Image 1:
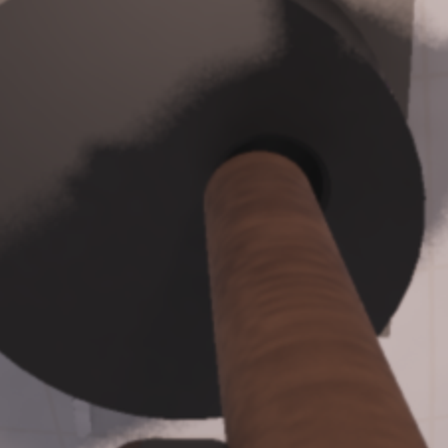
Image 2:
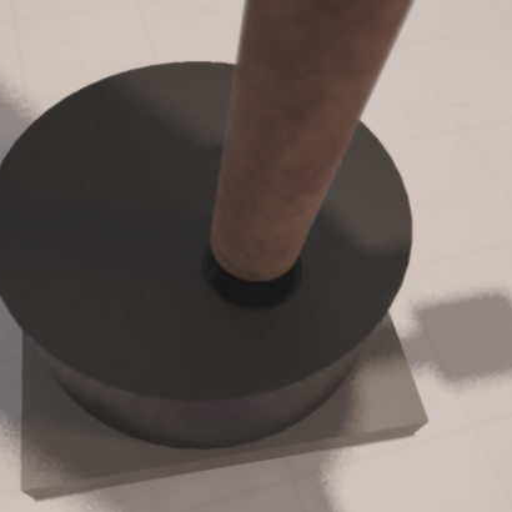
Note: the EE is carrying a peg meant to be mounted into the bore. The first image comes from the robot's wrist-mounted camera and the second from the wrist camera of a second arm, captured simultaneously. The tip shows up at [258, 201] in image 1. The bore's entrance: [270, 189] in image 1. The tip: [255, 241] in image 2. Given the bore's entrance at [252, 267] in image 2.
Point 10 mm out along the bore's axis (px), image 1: [270, 210]
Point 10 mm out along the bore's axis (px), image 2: [255, 242]
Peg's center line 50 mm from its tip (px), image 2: [304, 71]
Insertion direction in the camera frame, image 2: [-0.04, 0.49, 0.87]
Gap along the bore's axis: 7.3 mm
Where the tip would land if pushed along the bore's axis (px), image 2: [252, 258]
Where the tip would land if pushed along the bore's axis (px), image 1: [258, 186]

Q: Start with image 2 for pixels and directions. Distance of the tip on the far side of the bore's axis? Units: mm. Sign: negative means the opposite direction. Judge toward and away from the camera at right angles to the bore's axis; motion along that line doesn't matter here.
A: 2.5

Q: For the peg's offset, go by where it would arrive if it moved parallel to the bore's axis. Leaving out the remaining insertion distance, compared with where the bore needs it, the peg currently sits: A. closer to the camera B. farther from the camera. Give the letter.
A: B

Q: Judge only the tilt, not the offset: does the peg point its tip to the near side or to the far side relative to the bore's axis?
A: Far side

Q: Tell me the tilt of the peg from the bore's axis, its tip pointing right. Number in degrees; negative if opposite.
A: -5

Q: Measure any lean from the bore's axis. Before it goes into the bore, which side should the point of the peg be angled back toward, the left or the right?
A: It should be angled back toward the right.

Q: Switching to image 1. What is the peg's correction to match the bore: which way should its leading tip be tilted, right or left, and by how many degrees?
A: Right, 6 degrees

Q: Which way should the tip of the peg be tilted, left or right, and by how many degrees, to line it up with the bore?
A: Right, 6 degrees
